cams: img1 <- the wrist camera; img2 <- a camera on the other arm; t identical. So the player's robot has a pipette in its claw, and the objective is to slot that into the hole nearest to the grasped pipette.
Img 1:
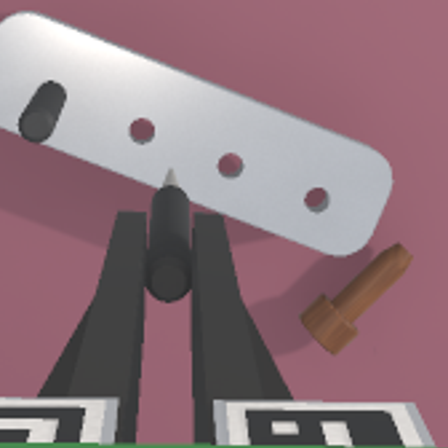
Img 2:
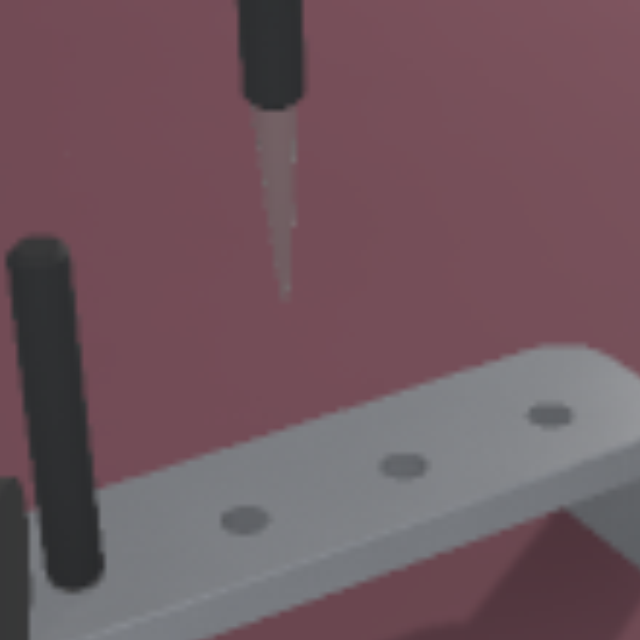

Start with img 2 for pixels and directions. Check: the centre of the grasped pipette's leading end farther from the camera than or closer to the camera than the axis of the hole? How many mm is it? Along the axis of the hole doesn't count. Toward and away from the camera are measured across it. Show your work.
Tip at (284, 297), hole at (245, 520)
Gap along the axis ≈ 29.2 mm
Pushed straight in, it lands at (295, 508)
Its miss has a component of 8.9 px farther from the camera
Scale that way ≈ 4.57 px/mm
Offset = 8.9 / 4.57 = 1.9 mm
=> farther, 1.9 mm
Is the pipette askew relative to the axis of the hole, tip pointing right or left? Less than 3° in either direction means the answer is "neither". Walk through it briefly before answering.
Tip at (284, 297)
30 mm back along its center line: (272, 60)
If it were straight, that would be at (273, 54)
The difference has a component of 1.5 px left
At about 9.2 px/mm, that's 1.5 / 9.2 = 0.2 mm
Its tail end leans asin(0.2 / 30) = 0° that way
=> neither
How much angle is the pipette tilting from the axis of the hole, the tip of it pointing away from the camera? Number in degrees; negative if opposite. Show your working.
If it were straight, the pipette would be seen about 62° from end-on
It's seen about 59° from end-on
Its tail end leans 62 - 59 = 3° closer to the camera, so its tip points farther from the camera
=> 3
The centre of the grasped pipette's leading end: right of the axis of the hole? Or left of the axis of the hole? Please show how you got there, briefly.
Tip at (284, 297), hole at (245, 520)
Gap along the axis ≈ 29.2 mm
Pushed straight in, it lands at (295, 508)
Its miss has a component of 51.1 px right
Scale that way ≈ 8.21 px/mm
Offset = 51.1 / 8.21 = 6.2 mm
=> right
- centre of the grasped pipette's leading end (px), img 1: (171, 170)
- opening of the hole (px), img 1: (142, 131)
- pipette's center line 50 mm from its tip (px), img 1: (169, 243)
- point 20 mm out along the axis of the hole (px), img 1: (143, 146)
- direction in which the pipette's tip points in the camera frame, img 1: [-0.03, -0.18, 0.98]
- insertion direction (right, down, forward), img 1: [-0.08, -0.15, 0.99]
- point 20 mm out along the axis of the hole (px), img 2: (235, 378)
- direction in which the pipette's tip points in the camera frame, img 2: [0.01, 0.85, 0.52]
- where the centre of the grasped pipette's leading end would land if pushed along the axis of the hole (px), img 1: (166, 145)
